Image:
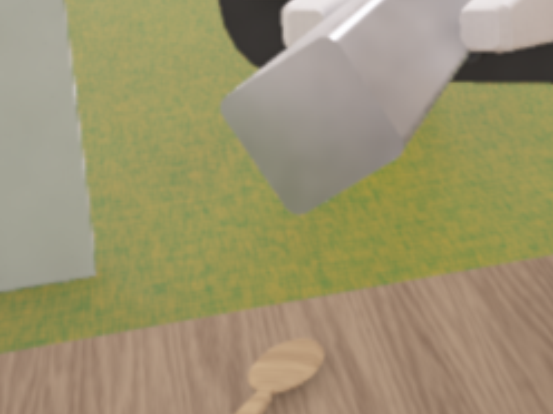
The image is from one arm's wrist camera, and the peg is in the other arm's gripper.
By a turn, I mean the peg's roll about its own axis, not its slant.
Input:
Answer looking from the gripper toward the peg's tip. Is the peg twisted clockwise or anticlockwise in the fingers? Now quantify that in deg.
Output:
clockwise, 29°
